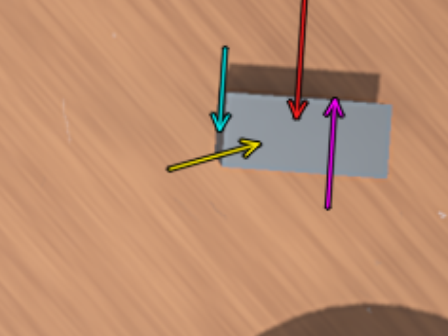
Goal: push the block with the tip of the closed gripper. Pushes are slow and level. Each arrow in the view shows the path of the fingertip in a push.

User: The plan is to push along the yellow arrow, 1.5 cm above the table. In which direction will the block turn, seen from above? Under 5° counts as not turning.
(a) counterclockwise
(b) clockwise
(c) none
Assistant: c
